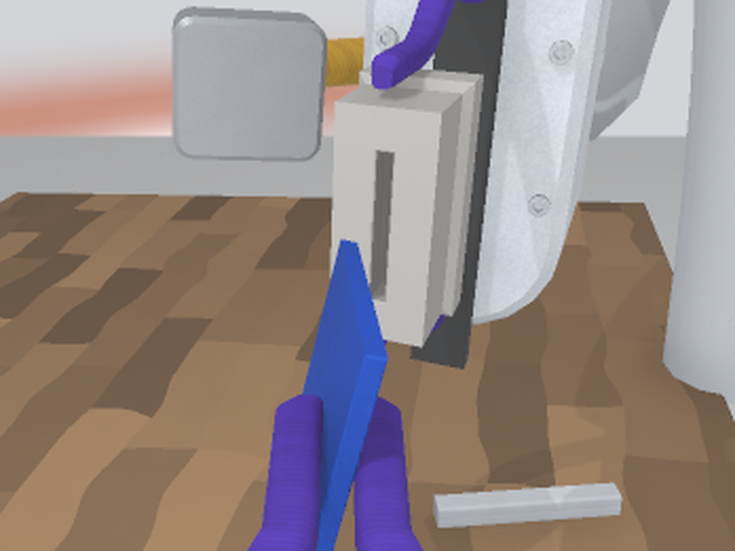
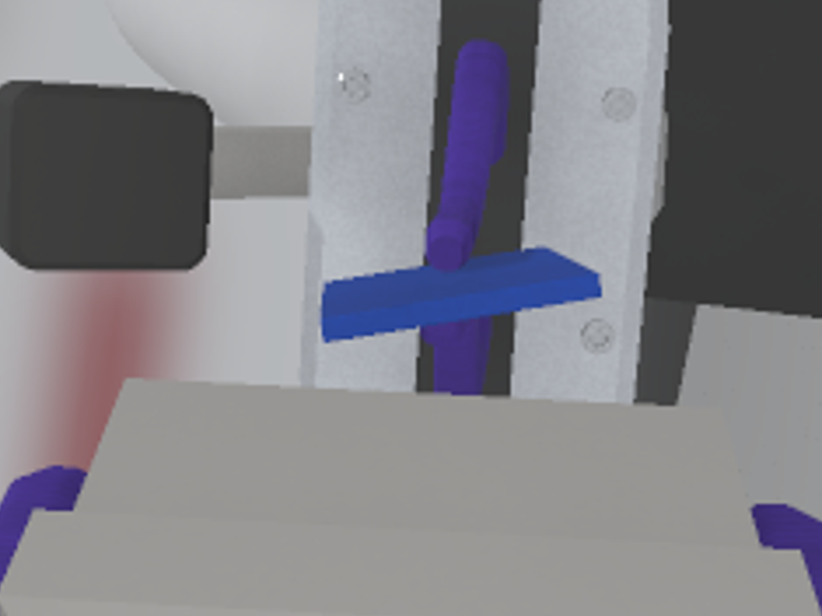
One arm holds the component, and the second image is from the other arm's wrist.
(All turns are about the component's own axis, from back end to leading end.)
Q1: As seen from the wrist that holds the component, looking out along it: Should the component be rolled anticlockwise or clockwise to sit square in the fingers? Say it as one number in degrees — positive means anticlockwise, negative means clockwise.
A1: +13
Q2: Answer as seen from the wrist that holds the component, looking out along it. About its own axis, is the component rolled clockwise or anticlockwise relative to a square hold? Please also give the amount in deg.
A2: Clockwise, 13°
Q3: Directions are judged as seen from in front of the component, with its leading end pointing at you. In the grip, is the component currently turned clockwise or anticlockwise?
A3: Anticlockwise
